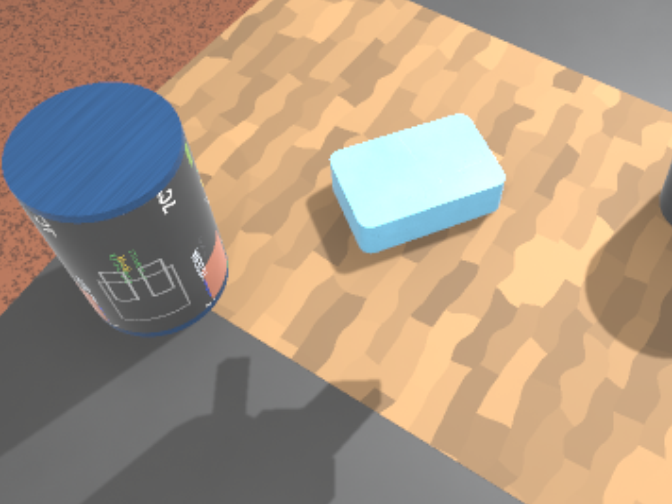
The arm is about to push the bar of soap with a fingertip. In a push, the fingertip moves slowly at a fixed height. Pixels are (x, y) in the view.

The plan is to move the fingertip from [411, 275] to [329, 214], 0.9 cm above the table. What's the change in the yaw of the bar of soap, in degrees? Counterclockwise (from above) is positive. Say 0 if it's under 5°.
-28
